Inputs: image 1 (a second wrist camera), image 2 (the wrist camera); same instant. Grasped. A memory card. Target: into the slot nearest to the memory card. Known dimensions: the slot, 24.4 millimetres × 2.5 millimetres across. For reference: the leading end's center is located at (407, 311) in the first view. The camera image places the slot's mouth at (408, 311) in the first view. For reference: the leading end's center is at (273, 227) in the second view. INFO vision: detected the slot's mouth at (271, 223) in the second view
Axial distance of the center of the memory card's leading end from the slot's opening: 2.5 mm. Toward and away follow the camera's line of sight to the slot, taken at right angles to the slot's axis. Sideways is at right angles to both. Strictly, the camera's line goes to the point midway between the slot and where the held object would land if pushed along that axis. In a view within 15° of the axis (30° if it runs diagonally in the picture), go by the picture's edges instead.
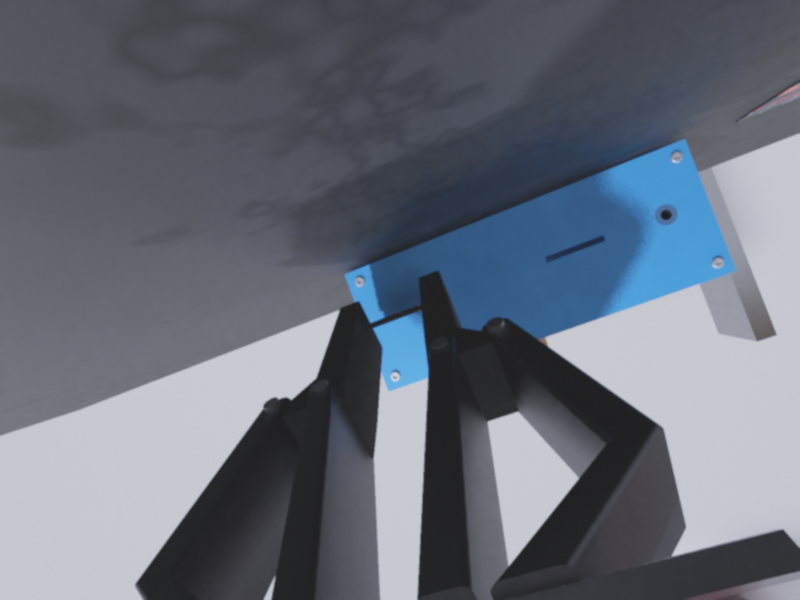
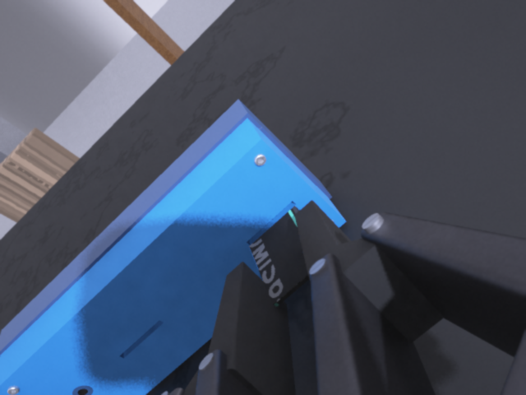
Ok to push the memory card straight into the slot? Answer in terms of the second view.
Yes. It's lined up and straight, so slide it straight in.
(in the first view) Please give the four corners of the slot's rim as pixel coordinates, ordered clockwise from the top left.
(381, 318), (433, 298), (435, 304), (383, 323)
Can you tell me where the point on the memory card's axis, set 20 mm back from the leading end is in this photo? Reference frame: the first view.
(400, 314)
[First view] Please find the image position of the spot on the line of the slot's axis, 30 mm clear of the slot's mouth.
(396, 316)
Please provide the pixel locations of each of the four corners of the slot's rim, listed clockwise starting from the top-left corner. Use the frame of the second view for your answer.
(246, 242), (292, 200), (296, 204), (250, 245)
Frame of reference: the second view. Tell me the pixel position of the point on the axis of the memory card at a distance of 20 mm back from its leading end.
(289, 260)
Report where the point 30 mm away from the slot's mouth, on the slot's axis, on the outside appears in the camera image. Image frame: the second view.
(297, 273)
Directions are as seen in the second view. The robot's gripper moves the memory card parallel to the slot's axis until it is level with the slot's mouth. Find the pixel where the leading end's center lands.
(271, 223)
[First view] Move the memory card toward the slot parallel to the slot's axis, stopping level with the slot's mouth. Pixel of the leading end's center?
(408, 311)
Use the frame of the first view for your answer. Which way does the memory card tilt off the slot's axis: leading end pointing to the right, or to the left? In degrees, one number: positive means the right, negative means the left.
0
